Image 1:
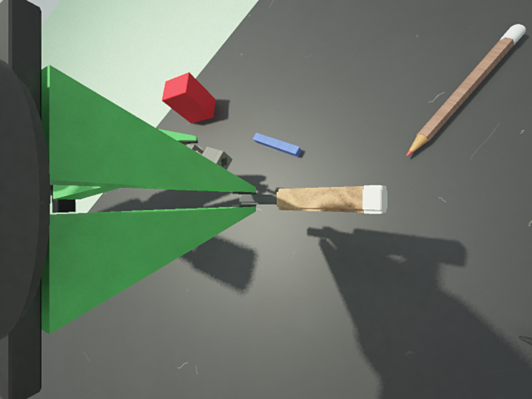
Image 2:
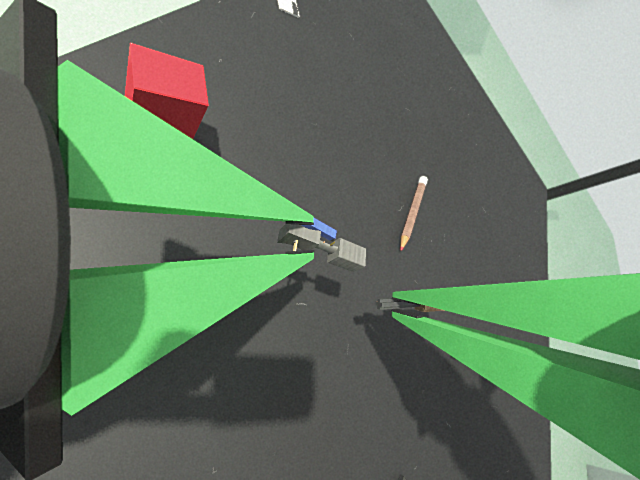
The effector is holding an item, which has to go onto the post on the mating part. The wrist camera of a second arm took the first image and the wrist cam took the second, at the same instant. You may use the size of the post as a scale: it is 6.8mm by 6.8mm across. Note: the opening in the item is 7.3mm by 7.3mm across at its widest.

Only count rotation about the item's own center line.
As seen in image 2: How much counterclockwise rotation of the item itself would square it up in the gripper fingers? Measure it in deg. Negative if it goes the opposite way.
-23
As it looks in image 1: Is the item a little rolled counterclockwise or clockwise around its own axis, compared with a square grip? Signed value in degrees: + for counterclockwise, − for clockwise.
-23
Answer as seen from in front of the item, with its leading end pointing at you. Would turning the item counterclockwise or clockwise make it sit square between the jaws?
counterclockwise
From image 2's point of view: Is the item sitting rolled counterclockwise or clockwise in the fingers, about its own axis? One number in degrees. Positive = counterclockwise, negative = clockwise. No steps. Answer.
+23
